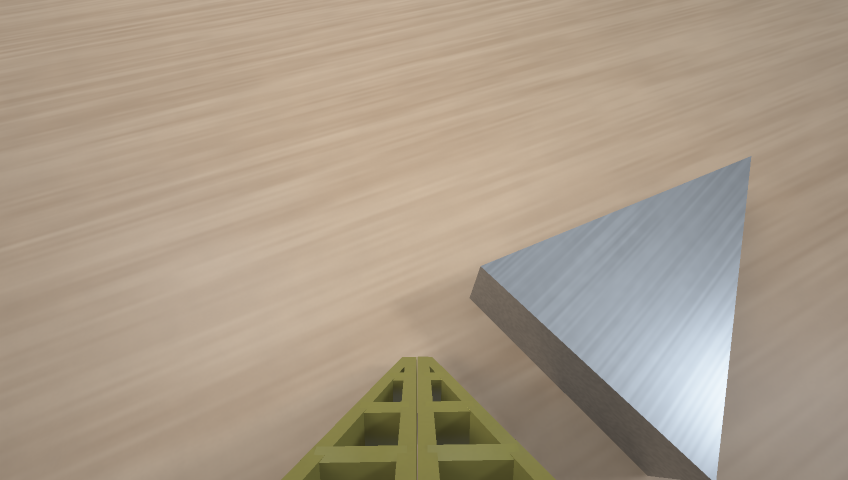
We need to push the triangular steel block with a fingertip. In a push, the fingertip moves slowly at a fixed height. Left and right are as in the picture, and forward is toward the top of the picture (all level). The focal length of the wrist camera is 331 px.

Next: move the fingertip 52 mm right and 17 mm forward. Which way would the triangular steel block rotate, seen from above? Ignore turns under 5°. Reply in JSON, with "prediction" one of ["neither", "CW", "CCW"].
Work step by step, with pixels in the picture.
The push goes from [417, 364] to [589, 306].
In the picture, it goes mostly right.
The center of mass is at [629, 288]. Projected to the push's height, it's at [621, 295].
The push's line passes through the center of mass.
Pushing right, through the center of mass, slides it with almost no turn.
Answer: {"prediction": "neither"}
